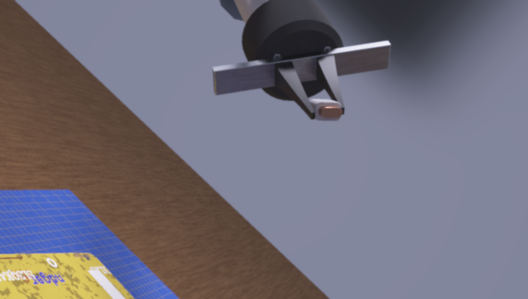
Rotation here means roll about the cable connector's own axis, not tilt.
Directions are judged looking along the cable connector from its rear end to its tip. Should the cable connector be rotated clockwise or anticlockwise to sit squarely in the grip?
clockwise
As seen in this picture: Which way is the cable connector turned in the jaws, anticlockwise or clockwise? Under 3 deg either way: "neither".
clockwise
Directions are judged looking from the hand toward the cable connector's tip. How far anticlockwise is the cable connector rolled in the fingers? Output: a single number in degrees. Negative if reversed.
11
